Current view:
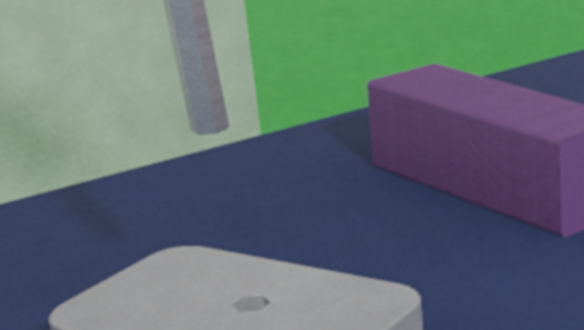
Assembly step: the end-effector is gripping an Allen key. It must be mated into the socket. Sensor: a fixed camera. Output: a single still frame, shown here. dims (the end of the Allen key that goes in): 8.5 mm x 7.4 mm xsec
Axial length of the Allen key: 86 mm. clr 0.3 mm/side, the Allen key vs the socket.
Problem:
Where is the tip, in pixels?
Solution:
(210, 130)
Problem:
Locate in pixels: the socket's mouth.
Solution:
(251, 303)
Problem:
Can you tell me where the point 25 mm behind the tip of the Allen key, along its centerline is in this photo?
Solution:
(187, 19)
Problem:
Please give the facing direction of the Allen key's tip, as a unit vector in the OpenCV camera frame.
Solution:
[0.07, 0.91, 0.40]
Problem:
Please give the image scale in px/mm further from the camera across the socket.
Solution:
1.8
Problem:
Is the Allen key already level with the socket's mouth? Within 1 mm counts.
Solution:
no
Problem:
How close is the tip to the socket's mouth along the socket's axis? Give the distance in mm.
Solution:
42.7 mm
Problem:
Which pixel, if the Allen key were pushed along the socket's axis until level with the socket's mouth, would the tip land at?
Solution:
(235, 302)
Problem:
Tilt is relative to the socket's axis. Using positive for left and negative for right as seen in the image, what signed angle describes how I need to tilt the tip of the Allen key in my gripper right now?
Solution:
3°
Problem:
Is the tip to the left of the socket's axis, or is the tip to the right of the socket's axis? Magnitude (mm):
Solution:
left, 3.5 mm
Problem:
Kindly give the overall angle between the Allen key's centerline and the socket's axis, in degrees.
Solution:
4°
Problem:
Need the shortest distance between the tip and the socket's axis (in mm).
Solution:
4.0 mm
